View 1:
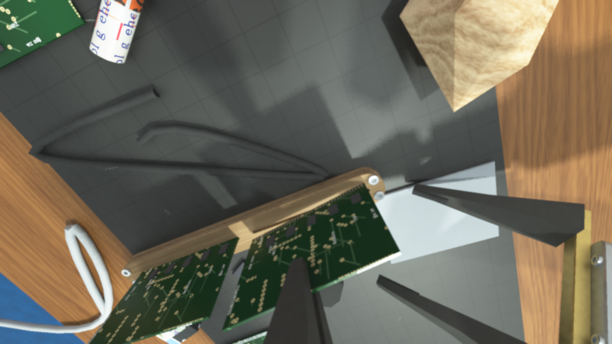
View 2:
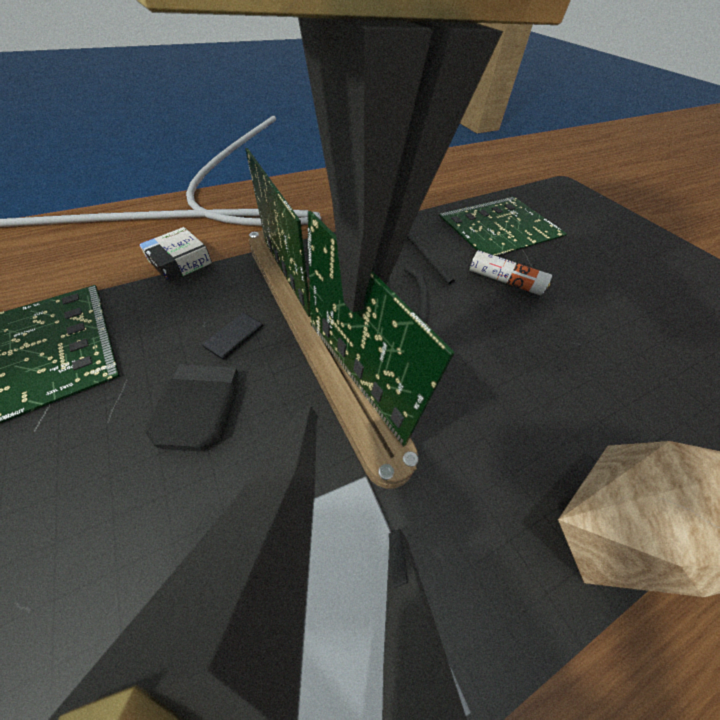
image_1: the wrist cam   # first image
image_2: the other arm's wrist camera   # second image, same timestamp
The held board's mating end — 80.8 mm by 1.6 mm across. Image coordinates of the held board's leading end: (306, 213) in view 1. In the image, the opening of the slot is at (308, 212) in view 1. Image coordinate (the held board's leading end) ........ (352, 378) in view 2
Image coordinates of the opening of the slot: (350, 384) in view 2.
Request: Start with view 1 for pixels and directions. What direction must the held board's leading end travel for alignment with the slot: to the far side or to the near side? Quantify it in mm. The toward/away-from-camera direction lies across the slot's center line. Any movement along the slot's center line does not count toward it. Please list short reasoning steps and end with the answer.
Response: View 1: leading end at (306, 213), slot at (308, 212)
View 2: leading end at (352, 378), slot at (350, 384)
Let g be the gap along the axis, d the offset away from view 1's camera, and s the offset to the right in view 1
s ≈ -1.5 mm
In view 1 it looks 0.6 mm out along the axis: 0.55 g + 0.84 d + 0.01 s = 0.6
In view 2 it looks 1.2 mm across the axis (right is positive): -1.0 d + 0.07 s = 1.2
Solving: g = 3.1 mm, d = -1.3 mm
Answer: 1.3 mm to the far side
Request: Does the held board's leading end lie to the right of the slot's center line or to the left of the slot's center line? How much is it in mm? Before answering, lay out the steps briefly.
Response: Leading end at (306, 213), slot at (308, 212)
Gap along the axis ≈ 3.1 mm
Pushed straight in, it lands at (306, 210)
Its miss has a component of 2.4 px left
Scale that way ≈ 1.56 px/mm
Offset = 2.4 / 1.56 = 1.5 mm
Answer: 1.5 mm left
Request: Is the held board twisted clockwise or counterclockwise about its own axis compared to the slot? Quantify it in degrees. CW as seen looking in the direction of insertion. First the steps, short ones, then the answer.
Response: Across its leading end, its midline runs from (255, 239) to (361, 184)
Matched to the slot, that would run from (251, 233) to (364, 190)
So it's rolled about 7° counterclockwise
Answer: 7° counterclockwise
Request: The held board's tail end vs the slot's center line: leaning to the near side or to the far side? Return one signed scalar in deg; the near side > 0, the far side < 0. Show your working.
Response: If it were straight, the held board would be seen about 33° from end-on
It's seen about 30° from end-on
Its tail end leans 33 - 30 = 3° to the near side, so its leading end points to the far side
Answer: 3
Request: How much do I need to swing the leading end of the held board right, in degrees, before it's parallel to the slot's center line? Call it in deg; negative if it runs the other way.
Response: 0
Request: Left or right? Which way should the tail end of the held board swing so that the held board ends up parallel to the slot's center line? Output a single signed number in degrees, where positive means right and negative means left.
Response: 0
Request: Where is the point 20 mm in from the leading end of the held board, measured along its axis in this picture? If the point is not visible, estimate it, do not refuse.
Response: (306, 231)
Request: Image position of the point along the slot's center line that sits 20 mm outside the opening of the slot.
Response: (308, 231)
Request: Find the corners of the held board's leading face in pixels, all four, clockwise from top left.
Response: (254, 238), (361, 183), (362, 185), (256, 239)
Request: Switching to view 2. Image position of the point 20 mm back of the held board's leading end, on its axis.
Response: (356, 352)
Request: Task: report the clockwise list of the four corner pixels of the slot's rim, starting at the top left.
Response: (317, 331), (320, 330), (393, 453), (389, 455)
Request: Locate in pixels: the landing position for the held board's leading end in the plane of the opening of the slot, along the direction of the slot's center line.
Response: (352, 382)
